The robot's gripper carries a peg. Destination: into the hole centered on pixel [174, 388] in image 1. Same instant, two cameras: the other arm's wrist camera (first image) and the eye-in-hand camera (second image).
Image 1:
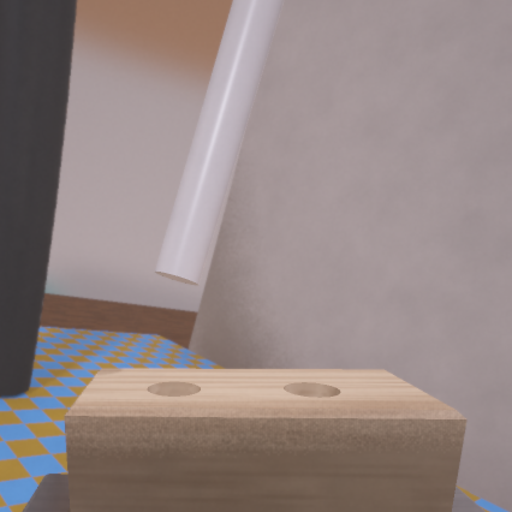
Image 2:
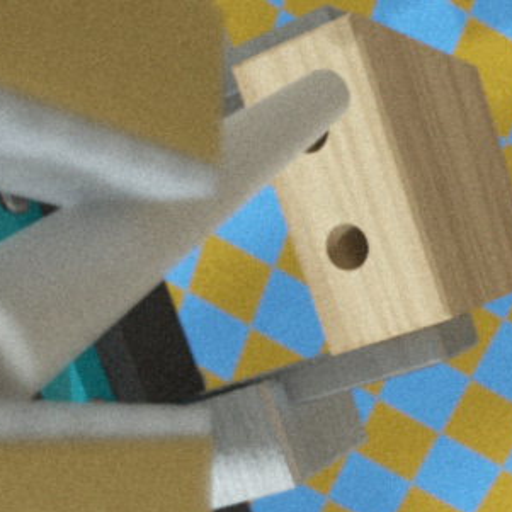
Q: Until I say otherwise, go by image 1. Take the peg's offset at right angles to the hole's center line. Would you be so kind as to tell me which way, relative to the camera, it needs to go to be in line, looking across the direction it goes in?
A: Toward the camera
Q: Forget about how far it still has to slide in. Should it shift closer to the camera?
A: Yes
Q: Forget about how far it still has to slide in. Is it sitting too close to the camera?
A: No
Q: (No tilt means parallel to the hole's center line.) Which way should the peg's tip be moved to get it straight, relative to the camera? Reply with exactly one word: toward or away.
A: away
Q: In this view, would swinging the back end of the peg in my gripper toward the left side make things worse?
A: No
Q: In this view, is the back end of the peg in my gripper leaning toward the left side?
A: No
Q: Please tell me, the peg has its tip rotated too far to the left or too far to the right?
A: Too far to the left.
